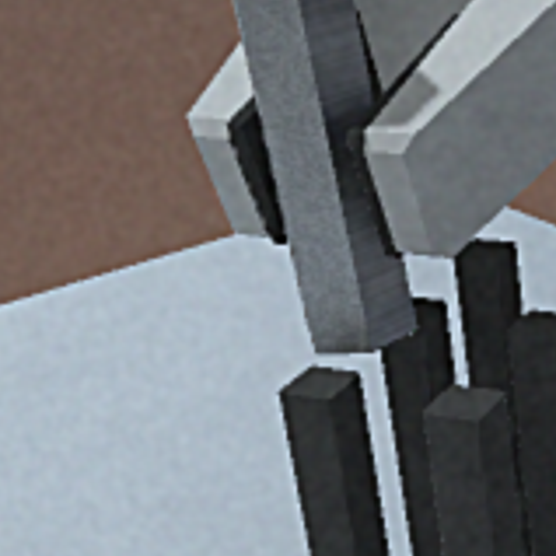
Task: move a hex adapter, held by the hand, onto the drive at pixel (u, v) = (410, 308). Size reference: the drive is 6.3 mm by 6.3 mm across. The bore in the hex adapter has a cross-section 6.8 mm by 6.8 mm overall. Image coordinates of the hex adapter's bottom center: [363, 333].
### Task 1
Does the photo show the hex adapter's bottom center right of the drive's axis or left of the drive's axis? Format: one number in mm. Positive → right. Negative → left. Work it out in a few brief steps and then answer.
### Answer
Bottom at [363, 333], drive at [410, 308]
Gap along the axis ≈ 0.5 mm
Pushed straight on, it lands at [363, 337]
Its miss has a component of 50.8 px left
Scale that way ≈ 8.88 px/mm
Offset = 50.8 / 8.88 = 5.7 mm
So: -5.7
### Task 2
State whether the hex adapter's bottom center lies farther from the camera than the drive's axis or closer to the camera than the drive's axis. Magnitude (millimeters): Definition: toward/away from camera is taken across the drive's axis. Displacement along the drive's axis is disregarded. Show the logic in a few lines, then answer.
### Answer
Bottom at [363, 333], drive at [410, 308]
Gap along the axis ≈ 0.5 mm
Pushed straight on, it lands at [363, 337]
Its miss has a component of 21.5 px closer to the camera
Scale that way ≈ 3.55 px/mm
Offset = 21.5 / 3.55 = 6.1 mm
So: 6.1 mm closer
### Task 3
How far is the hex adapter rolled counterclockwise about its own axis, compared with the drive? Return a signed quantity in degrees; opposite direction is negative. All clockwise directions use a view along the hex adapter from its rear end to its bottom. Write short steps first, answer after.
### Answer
Across its bottom, its midline runs from [319, 354] to [404, 313]
Matched to the drive, that would run from [332, 357] to [391, 311]
So it's rolled about 19° clockwise
So: -19
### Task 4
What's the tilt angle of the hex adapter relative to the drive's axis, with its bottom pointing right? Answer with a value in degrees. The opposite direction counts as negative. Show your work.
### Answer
Bottom at [363, 333]
30 mm back along its center line: [307, 71]
If it were straight, that would be at [321, 71]
The difference has a component of 13.8 px left
At about 9.93 px/mm, that's 13.8 / 9.93 = 1.4 mm
Its rear end leans asin(1.4 / 30) = 3° that way, so its bottom points right
So: 3
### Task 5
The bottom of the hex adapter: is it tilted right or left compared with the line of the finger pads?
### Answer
Right
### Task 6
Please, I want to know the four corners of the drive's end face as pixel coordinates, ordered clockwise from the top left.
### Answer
[373, 317], [401, 295], [447, 300], [420, 322]
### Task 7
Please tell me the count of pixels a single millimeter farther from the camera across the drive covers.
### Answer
3.4
